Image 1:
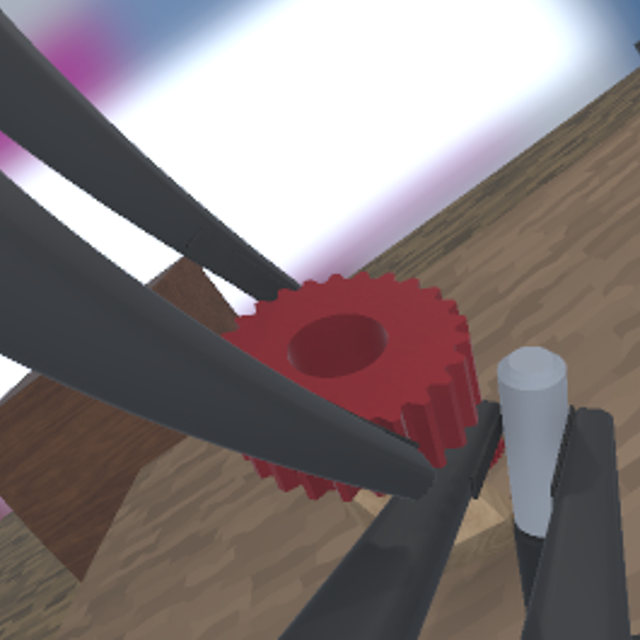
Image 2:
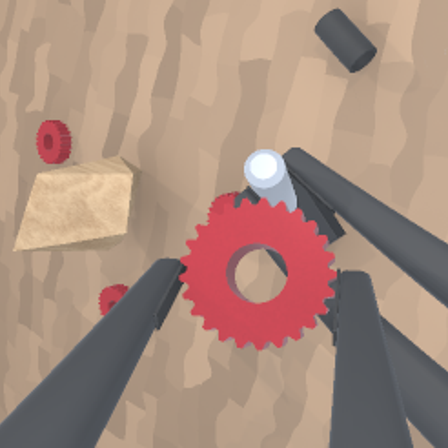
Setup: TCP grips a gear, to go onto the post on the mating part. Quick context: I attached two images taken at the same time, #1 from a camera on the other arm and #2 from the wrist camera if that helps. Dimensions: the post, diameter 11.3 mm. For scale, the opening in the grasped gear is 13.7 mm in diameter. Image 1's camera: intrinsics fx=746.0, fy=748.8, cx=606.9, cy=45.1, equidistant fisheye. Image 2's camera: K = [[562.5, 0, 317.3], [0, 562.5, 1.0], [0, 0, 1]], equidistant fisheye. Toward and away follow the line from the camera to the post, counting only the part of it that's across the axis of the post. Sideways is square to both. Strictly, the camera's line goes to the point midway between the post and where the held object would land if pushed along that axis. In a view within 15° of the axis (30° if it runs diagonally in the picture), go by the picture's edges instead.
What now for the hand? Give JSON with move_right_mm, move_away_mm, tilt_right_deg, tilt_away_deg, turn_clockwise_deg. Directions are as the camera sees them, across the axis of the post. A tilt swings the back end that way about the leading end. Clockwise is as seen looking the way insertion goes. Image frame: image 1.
{"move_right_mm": 27.0, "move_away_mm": 14.9, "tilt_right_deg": 3, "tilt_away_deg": 2, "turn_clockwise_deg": 0}
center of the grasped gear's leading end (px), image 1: (355, 406)
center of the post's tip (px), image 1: (530, 359)
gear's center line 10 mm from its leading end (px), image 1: (338, 351)
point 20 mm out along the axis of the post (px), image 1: (523, 253)
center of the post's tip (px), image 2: (263, 166)
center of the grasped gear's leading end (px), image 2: (263, 276)
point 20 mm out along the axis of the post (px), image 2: (251, 139)
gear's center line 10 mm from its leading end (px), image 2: (257, 273)
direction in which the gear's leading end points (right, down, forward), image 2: [0.04, 0.52, 0.85]
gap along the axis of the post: 6.5 mm
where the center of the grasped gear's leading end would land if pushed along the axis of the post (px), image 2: (266, 279)
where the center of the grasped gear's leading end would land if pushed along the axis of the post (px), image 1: (364, 440)
